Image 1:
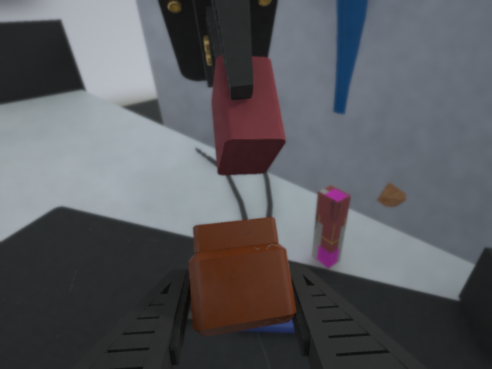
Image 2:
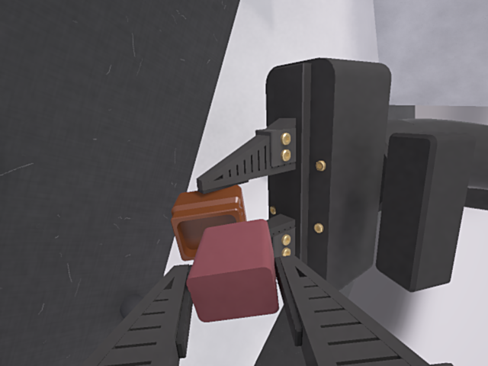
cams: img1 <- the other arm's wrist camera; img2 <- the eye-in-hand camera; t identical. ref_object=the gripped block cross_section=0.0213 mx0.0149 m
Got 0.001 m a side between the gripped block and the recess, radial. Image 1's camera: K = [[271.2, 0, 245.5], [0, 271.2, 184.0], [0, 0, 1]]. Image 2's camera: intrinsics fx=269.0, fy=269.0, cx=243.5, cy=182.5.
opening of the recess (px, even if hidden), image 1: (230, 227)
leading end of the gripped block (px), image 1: (248, 159)
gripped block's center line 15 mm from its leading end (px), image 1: (242, 111)
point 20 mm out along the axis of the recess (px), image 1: (223, 162)
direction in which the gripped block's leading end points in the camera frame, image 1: [0.12, 0.94, -0.33]
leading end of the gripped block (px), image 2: (238, 242)
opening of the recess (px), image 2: (209, 236)
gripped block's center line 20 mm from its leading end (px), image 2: (234, 284)
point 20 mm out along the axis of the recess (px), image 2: (203, 269)
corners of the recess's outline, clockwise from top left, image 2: (175, 222), (234, 213), (241, 250), (185, 258)
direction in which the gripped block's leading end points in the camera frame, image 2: [0.04, -0.34, 0.94]
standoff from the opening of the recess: 16 mm
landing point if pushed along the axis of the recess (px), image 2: (238, 219)
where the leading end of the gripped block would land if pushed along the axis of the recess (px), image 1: (256, 218)
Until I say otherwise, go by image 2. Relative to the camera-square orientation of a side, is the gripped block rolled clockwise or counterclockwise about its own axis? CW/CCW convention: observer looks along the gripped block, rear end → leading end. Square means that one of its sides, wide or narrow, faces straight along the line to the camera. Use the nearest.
counterclockwise
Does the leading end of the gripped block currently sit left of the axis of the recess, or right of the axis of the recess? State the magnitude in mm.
right, 11 mm
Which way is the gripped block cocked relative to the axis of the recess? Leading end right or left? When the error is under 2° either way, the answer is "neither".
right
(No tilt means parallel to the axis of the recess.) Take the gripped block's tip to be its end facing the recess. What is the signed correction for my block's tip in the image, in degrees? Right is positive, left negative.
-4°
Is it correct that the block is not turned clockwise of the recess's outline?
Yes
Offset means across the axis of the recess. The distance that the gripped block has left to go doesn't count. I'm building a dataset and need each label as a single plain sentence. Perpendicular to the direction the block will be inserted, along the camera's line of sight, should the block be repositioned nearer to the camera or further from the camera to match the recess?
It should be repositioned further from the camera.
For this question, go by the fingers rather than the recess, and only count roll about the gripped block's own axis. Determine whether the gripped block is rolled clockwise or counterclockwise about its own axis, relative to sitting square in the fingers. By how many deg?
counterclockwise, 9°
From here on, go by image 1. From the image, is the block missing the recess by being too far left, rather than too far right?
No
